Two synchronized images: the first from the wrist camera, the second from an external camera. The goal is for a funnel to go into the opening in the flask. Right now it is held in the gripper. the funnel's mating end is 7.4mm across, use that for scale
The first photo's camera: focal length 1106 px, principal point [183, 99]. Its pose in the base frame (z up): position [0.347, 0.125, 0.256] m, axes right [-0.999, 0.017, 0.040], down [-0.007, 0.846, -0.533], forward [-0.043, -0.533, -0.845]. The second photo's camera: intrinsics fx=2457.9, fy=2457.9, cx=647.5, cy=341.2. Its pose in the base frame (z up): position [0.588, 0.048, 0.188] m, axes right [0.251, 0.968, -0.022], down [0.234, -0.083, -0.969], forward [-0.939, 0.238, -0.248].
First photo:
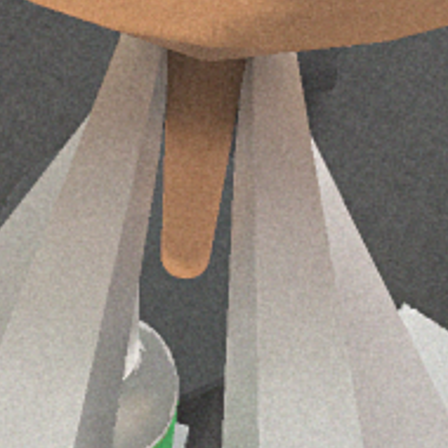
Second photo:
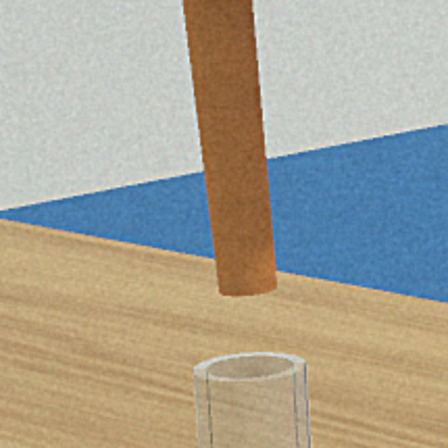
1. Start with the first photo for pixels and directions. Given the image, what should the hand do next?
Swing the funnel's top 2° closer to the camera, pivoting on its tip. Move the funnel 11 mm left and 1 mm farther from the camera. Then push it straight in.
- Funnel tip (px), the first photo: [185, 256]
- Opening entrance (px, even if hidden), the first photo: [95, 263]
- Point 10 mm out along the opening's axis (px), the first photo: [93, 229]
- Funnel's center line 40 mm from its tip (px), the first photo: [206, 61]
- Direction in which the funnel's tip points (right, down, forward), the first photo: [-0.05, 0.57, 0.82]
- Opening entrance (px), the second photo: [249, 366]
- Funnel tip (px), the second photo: [248, 289]
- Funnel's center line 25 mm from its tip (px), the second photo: [222, 45]
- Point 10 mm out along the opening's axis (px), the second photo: [243, 267]
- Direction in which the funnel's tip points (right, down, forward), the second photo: [0.06, 0.97, 0.25]
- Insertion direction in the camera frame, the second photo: [0.02, 0.97, 0.25]
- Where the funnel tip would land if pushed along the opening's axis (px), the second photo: [251, 339]
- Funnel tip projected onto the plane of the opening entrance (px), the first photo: [183, 273]
